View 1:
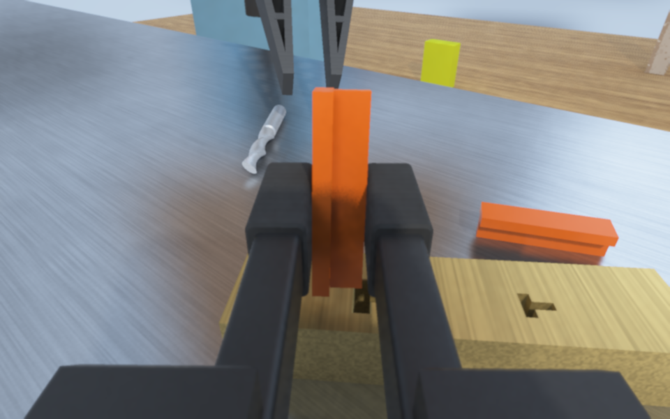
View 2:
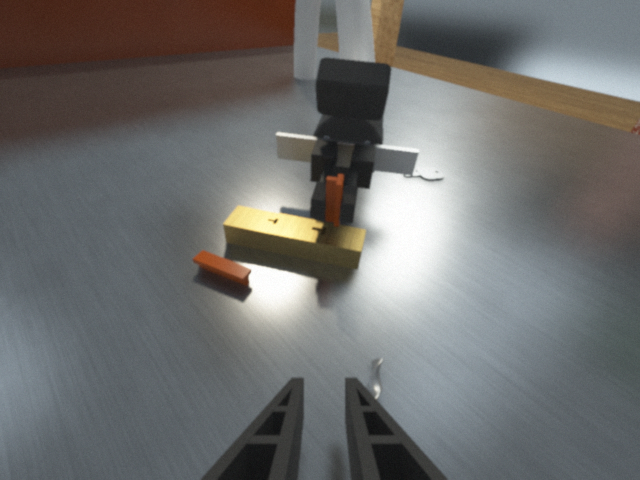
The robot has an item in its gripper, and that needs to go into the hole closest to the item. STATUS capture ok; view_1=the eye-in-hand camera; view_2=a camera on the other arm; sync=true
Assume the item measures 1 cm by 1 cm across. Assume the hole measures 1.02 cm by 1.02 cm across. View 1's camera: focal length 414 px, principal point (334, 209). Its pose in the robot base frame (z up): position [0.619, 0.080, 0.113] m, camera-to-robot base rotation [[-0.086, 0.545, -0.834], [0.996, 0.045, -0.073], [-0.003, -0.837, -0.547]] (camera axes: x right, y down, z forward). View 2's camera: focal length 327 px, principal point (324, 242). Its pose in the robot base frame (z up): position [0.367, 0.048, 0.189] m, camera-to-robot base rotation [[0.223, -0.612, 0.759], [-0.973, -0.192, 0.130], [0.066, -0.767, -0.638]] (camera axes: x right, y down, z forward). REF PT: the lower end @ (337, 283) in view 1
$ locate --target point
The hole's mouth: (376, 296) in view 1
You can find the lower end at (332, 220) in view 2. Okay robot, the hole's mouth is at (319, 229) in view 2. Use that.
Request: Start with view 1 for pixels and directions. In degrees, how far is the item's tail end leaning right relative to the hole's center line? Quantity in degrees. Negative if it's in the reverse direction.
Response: 0
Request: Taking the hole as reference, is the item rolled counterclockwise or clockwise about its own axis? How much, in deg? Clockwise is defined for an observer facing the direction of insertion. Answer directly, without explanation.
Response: counterclockwise, 4°
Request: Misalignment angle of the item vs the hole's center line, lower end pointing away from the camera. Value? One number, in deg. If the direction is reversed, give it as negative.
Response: -13
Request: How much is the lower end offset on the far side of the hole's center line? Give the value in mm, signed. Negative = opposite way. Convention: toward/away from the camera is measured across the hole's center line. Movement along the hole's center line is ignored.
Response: -4.1
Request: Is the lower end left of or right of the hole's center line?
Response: left
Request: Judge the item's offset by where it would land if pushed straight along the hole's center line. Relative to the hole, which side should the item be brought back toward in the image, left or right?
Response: Right
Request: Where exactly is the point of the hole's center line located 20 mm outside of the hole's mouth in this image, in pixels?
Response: (382, 223)
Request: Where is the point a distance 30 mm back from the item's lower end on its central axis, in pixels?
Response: (341, 140)
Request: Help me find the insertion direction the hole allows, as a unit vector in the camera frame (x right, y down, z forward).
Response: [0.00, 0.84, 0.55]
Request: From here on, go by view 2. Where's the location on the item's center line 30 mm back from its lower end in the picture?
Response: (334, 189)
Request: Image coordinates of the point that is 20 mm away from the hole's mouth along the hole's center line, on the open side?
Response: (320, 206)
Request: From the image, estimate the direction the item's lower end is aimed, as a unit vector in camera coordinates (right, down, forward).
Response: [-0.01, 0.61, 0.79]
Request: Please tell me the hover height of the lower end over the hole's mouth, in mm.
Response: 7.0 mm
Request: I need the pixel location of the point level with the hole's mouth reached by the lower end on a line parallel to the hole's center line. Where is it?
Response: (331, 228)
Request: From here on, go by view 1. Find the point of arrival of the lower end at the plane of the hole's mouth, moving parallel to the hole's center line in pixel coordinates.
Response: (337, 307)
